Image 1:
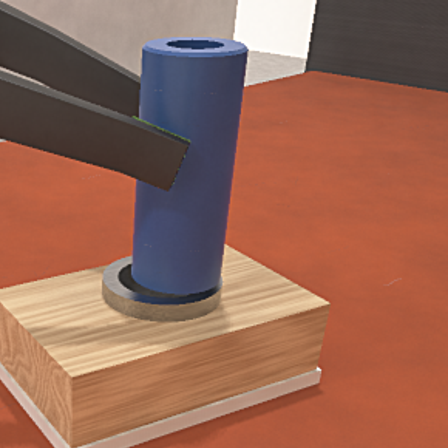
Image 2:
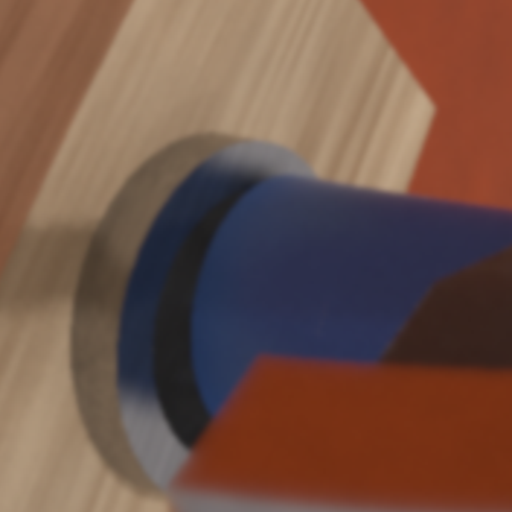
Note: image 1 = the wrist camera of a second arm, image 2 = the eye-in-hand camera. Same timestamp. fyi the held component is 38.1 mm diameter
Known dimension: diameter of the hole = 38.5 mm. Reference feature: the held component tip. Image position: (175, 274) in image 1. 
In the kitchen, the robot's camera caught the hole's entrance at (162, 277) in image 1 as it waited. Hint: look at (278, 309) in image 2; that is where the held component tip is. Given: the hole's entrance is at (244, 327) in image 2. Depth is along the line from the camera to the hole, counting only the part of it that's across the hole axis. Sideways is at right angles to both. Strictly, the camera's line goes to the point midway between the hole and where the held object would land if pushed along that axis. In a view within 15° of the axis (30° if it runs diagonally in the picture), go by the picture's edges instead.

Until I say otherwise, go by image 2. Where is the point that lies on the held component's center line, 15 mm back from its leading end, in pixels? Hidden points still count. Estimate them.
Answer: (371, 330)
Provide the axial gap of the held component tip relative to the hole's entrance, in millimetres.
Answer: 1.9 mm
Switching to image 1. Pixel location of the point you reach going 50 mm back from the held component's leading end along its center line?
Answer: (185, 158)
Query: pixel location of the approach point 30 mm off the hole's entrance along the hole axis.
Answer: (167, 210)
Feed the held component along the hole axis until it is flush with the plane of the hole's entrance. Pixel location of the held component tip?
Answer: (175, 278)
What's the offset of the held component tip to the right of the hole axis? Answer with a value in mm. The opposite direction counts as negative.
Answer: 5.7
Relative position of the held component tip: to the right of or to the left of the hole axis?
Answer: right
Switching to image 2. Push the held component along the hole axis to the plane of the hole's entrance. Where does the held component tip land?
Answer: (267, 306)
